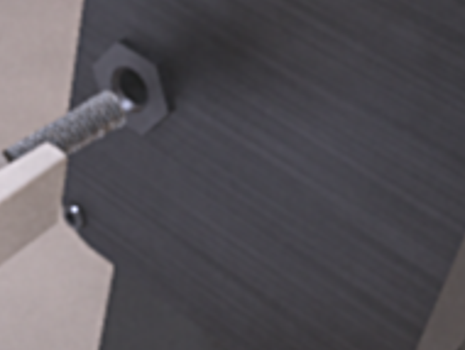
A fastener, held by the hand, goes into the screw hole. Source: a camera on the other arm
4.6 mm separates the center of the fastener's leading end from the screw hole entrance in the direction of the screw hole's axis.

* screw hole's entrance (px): (129, 89)
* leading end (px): (115, 106)
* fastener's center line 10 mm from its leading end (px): (63, 136)
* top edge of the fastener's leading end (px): (106, 90)
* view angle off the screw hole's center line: 49 degrees
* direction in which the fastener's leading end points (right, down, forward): [0.82, -0.49, 0.29]
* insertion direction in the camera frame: [0.69, -0.44, 0.57]
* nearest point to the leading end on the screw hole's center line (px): (110, 100)
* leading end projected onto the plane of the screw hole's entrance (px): (134, 95)
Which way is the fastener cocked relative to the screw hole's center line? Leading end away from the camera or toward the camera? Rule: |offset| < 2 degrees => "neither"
toward
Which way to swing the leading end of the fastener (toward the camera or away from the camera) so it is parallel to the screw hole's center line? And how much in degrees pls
away, 18 degrees
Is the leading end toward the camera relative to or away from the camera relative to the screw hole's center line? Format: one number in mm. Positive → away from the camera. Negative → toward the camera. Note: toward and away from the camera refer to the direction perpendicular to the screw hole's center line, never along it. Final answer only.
-0.2
